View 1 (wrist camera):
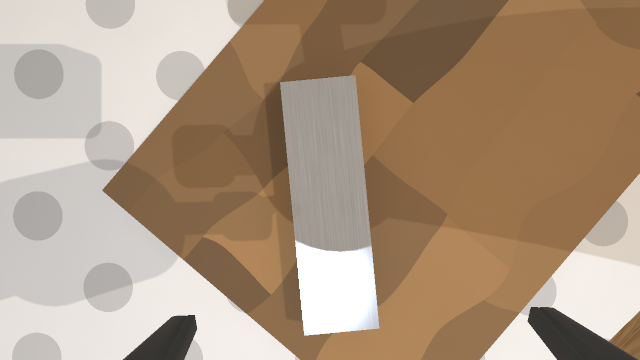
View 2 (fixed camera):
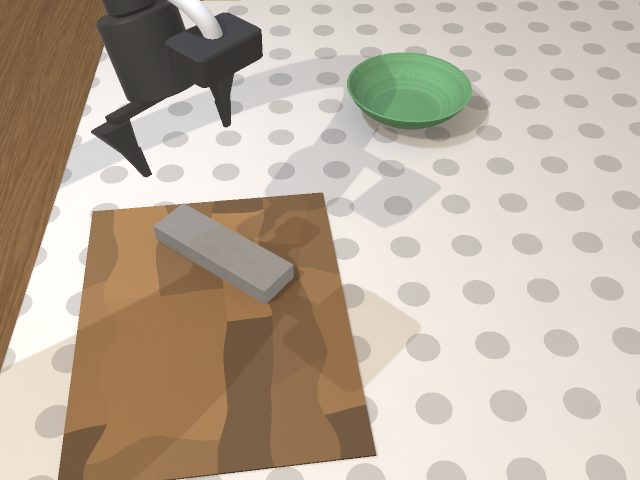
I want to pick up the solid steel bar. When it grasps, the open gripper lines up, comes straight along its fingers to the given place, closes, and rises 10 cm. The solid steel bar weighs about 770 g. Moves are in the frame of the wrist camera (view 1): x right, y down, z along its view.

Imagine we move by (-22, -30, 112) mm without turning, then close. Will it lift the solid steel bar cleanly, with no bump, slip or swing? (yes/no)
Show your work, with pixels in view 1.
Open fingertips: (226, 188) and (374, 185)
Their height above the table: 9 mm
Way in: clear.
The fingers overlap it by 10 mm from their tips.
Width at the pads: 41 mm
Once gripped, the pads press on it about 5° from head-on.
Weight: about 770 g
Center of mass: (329, 204)
The pads can hold that.
Answer: yes
